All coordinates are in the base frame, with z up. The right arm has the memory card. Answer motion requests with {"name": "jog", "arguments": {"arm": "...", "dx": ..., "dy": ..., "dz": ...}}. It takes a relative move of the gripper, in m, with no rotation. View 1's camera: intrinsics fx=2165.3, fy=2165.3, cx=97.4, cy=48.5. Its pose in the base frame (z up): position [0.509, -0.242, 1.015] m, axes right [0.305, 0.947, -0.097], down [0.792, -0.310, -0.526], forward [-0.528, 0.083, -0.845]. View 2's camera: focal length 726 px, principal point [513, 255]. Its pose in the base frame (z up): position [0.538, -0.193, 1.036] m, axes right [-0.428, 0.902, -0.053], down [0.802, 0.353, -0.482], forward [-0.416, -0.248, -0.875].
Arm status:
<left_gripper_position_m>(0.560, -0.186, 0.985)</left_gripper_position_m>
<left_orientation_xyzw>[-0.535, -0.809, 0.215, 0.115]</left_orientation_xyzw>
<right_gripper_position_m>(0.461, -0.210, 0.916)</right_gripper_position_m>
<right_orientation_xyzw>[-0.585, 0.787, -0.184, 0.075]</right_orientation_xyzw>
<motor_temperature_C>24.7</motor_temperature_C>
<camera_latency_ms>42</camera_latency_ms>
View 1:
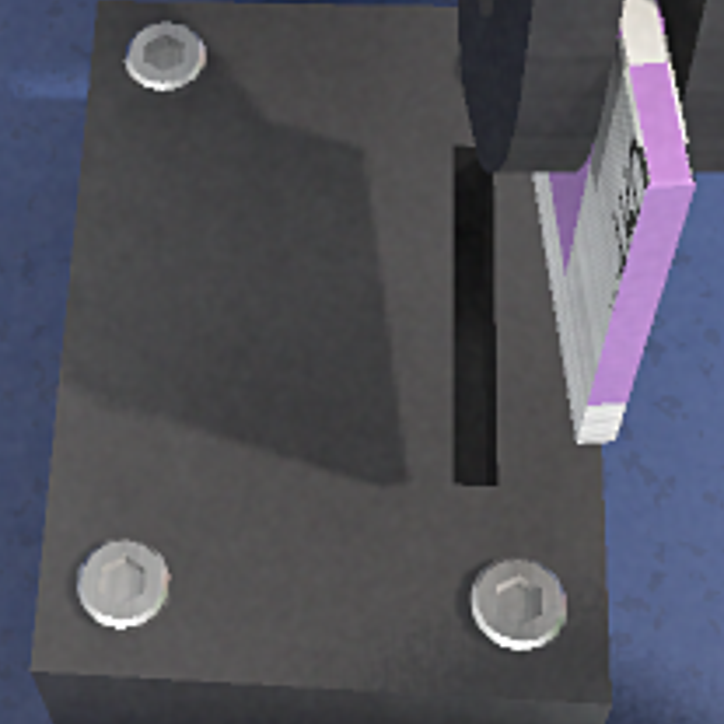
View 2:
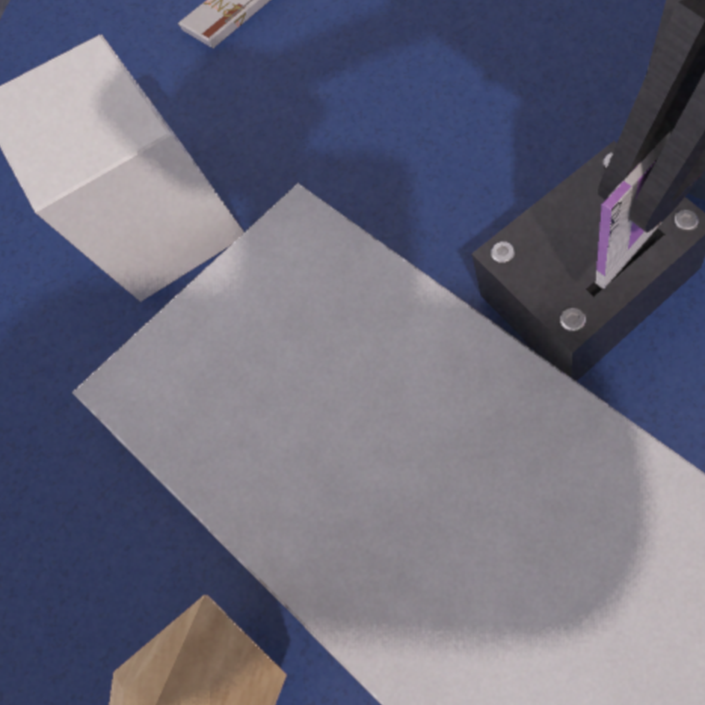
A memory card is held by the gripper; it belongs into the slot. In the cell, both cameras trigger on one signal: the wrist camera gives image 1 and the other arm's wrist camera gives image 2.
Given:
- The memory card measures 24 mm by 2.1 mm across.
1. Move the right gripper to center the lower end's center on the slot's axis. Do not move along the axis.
{"name": "jog", "arguments": {"arm": "right", "dx": -0.005, "dy": -0.002, "dz": 0.000}}

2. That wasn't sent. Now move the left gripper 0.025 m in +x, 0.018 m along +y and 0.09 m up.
{"name": "jog", "arguments": {"arm": "left", "dx": 0.025, "dy": 0.018, "dz": 0.090}}
